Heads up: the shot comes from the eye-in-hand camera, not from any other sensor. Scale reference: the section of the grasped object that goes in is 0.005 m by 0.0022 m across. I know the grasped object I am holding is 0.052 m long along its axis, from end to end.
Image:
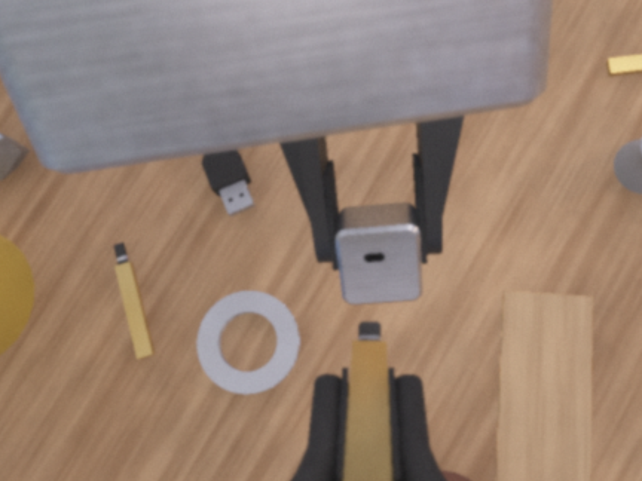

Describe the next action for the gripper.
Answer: Swing the grasped object's tail end 4 degrees away from the camera, pivoting on its tip. Turn it 5 degrees counterclockwise, as seen from its tail end. Shift the grasped object 0.1 cm right and 0.6 cm towards the camera. Then slide it straight in.
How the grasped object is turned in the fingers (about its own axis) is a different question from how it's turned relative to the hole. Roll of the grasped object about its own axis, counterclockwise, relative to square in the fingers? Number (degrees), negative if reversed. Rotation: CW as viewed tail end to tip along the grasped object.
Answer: 0
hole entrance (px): (374, 257)
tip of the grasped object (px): (369, 325)
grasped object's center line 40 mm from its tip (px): (368, 442)
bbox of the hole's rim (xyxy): [363, 252, 385, 262]
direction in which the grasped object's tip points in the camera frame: [0.02, -0.40, 0.92]
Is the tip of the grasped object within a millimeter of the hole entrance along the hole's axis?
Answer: no
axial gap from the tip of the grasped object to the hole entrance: 2.1 cm
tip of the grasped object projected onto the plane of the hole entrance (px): (369, 281)
